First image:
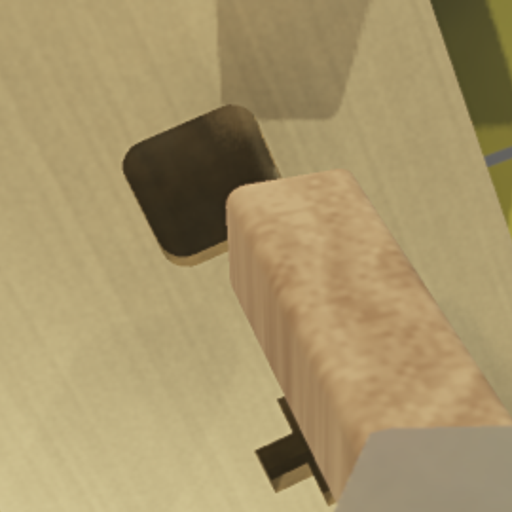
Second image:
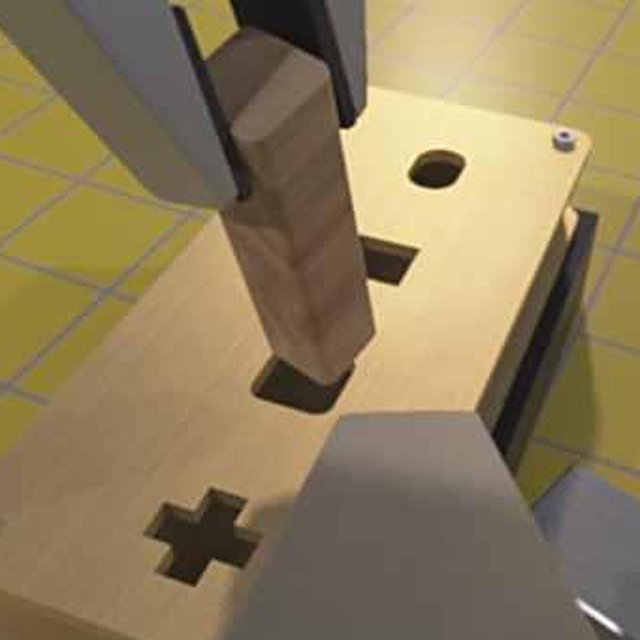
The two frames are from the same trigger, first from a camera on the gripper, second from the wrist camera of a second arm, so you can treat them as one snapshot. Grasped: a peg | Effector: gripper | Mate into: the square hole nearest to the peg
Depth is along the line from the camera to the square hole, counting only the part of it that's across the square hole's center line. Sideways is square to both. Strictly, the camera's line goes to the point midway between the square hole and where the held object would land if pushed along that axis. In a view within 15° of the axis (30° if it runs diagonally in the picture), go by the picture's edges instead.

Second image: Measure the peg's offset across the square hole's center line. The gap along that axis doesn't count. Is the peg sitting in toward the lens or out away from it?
in
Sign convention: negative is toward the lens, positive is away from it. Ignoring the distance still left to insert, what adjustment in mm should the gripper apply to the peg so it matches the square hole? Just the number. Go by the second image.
4.4
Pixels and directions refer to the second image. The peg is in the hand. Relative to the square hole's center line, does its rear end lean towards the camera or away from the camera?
towards
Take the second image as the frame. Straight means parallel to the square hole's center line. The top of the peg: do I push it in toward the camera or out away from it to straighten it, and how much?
Out away from the camera, 16 degrees
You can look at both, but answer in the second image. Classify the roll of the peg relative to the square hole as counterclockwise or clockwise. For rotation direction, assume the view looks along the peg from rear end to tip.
clockwise
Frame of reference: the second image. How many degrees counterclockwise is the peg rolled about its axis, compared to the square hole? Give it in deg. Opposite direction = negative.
-17
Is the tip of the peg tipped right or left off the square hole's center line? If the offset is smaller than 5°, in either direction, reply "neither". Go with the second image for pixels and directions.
right
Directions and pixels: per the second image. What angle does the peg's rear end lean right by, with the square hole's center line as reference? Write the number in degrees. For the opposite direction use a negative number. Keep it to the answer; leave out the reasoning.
-7
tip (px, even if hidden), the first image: [290, 228]
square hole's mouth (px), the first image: [209, 187]
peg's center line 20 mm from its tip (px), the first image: [371, 372]
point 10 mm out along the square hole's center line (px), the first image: [226, 221]
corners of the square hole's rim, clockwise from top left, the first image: [112, 153], [246, 95], [299, 219], [173, 275]
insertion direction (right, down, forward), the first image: [-0.32, -0.40, 0.86]
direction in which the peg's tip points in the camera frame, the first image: [-0.41, -0.62, 0.67]
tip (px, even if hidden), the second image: [323, 339]
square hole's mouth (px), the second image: [303, 377]
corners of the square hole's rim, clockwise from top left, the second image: [282, 338], [361, 360], [326, 419], [243, 394]
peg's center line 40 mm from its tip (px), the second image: [268, 143]
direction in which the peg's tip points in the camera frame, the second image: [0.06, 0.47, 0.88]
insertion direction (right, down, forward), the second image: [-0.03, 0.71, 0.71]
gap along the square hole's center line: 11.5 mm
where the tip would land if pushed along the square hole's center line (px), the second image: [326, 397]
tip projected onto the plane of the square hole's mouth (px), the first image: [266, 190]
